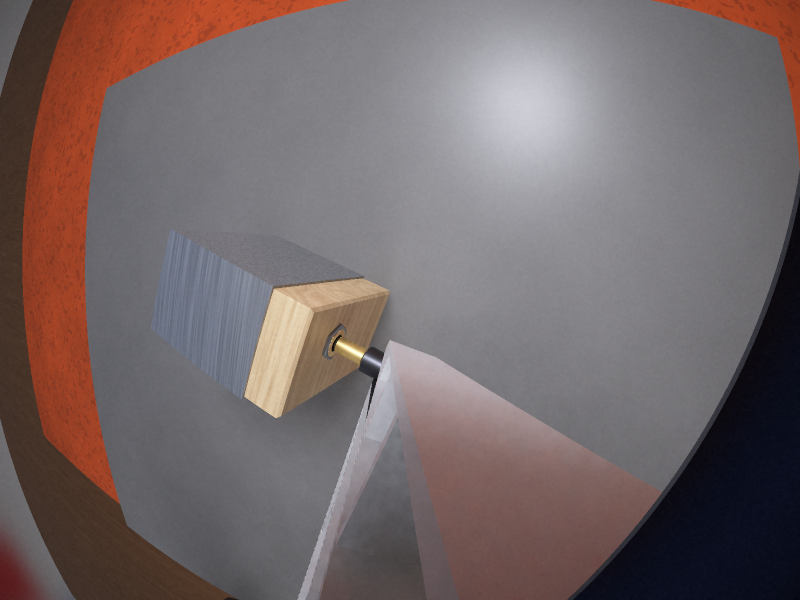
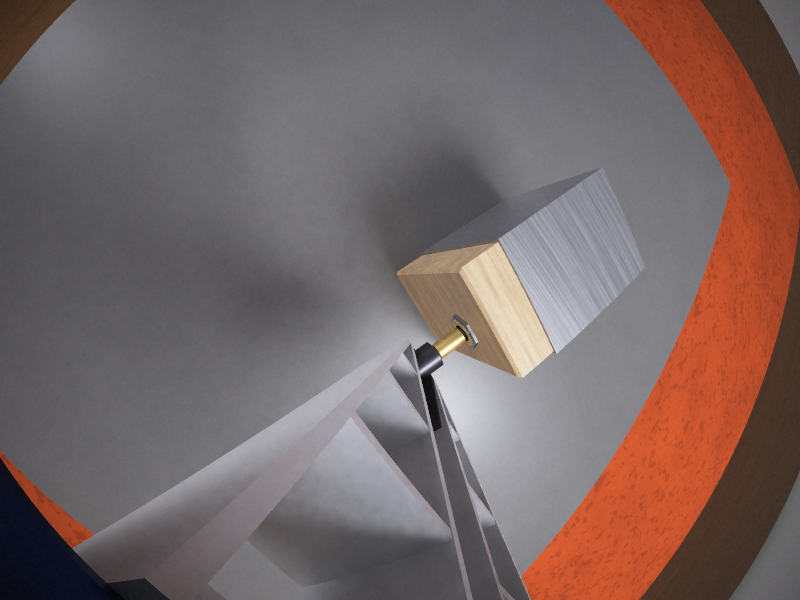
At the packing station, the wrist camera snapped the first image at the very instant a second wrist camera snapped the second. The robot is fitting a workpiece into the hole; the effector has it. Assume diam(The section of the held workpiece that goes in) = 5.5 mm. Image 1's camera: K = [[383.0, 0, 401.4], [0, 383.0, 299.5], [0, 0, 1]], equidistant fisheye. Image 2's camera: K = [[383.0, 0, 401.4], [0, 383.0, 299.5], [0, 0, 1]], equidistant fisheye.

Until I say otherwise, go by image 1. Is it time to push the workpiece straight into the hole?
Yes. It's lined up and straight, so slide it straight in.
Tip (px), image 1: (337, 343)
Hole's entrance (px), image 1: (336, 343)
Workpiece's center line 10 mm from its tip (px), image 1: (363, 357)
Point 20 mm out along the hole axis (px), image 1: (391, 371)
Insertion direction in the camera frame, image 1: [-0.88, -0.41, 0.23]
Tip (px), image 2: (462, 333)
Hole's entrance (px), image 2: (462, 333)
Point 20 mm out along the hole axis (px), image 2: (411, 370)
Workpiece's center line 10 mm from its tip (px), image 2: (437, 351)
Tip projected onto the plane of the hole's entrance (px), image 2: (462, 333)
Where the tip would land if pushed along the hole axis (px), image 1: (336, 343)
